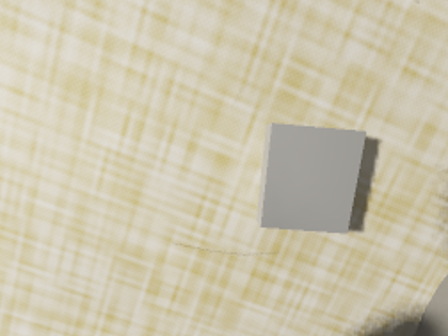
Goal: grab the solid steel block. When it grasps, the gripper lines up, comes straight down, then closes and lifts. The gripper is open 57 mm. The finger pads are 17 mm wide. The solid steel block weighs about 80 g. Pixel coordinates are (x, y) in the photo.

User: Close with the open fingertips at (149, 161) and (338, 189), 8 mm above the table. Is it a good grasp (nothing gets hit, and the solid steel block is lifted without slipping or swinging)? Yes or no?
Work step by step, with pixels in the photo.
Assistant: Way in: a finger hits the solid steel block at (353, 198).
Answer: No
